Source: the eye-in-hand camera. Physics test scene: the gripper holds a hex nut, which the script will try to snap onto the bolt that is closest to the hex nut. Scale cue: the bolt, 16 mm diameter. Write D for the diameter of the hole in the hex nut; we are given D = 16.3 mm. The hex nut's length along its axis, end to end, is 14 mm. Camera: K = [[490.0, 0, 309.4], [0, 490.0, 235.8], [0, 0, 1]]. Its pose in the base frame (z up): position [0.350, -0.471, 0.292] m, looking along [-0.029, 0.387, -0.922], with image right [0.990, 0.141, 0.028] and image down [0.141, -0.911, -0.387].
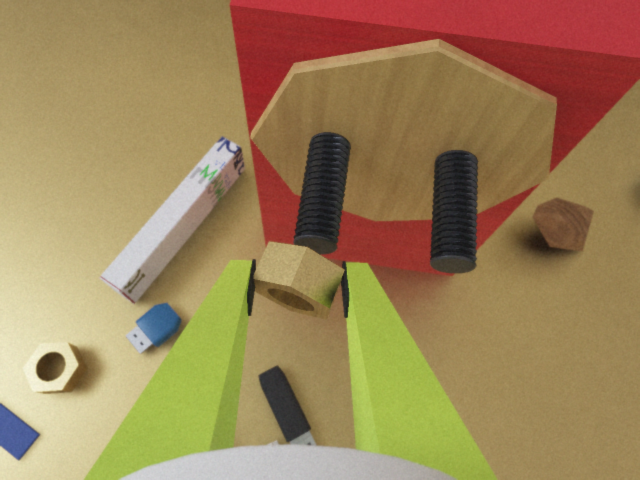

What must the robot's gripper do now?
Swing the hex nut's rear end 13° right, pivoting on its leading end. Move the hex nut 2.1 mm right and 4.9 mm away from the camera. Then guide it straight on.
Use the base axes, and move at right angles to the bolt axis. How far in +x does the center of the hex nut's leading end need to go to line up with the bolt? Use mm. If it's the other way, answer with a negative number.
2.0
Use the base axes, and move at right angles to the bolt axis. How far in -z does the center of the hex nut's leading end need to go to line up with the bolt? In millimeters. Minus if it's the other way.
4.9
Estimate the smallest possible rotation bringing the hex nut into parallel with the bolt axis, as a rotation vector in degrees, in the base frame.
[0, 0, 13]
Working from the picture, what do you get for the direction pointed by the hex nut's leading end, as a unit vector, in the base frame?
[0.23, 0.97, 0.00]
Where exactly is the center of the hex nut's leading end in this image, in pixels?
[306, 262]
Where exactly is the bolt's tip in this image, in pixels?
[315, 246]
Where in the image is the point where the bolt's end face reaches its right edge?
[335, 249]
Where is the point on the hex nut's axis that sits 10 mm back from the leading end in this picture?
[294, 289]
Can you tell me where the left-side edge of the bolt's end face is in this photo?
[294, 243]
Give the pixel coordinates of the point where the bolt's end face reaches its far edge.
[313, 253]
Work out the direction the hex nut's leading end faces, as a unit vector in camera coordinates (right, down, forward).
[0.36, -0.86, 0.37]
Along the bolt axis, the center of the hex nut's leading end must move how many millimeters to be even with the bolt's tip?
8.1 mm
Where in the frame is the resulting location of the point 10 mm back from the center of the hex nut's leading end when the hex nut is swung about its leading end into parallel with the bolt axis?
[301, 291]
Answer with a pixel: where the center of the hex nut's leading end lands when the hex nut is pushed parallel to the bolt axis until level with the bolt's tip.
[309, 240]
